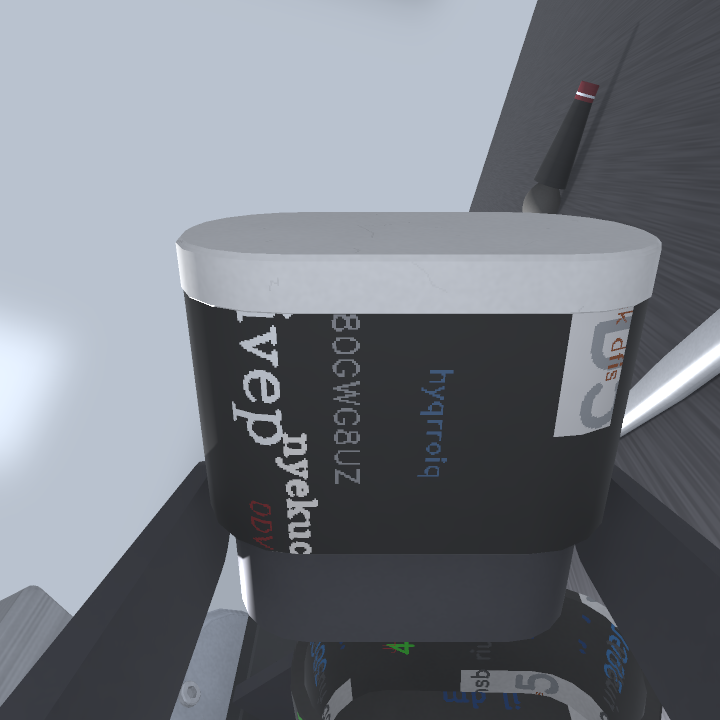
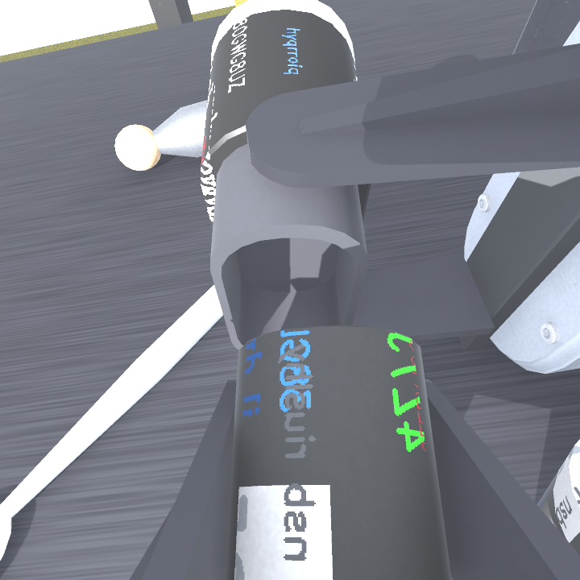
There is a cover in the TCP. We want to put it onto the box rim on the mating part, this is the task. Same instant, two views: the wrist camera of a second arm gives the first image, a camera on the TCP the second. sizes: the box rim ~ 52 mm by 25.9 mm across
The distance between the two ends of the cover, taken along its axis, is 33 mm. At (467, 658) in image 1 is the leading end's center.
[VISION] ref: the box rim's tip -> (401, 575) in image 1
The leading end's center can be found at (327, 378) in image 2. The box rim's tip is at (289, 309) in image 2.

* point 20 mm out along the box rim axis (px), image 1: (397, 660)
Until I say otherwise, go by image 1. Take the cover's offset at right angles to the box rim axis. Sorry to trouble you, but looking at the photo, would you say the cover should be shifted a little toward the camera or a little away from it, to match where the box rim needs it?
away
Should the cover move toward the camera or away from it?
away
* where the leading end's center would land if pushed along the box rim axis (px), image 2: (324, 331)
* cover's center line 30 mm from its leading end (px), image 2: (333, 550)
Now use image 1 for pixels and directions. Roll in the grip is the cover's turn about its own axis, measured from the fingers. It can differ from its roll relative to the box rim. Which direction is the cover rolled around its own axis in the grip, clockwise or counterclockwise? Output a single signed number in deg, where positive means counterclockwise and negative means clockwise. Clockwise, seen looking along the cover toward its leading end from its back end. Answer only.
4
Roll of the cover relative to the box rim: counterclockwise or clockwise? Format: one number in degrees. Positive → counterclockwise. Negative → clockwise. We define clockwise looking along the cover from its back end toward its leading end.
4
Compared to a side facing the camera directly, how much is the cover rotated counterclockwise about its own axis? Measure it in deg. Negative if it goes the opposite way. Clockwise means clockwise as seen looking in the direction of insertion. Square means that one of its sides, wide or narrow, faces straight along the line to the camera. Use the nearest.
-7
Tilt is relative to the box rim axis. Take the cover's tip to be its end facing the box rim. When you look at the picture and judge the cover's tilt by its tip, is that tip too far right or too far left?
The tip is too far left.
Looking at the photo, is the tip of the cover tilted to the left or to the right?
To the left.
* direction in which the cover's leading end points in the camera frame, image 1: [-0.06, -0.91, -0.41]
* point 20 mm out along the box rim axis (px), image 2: (292, 414)
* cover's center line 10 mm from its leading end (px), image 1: (466, 698)
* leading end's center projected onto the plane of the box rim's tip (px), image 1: (472, 610)
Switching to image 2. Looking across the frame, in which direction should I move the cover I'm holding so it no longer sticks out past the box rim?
To the left.
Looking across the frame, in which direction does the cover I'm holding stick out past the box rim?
To the right.
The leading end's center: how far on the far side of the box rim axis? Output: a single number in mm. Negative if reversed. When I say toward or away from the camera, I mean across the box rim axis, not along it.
11
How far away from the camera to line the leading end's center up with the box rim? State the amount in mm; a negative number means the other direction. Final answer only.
-11
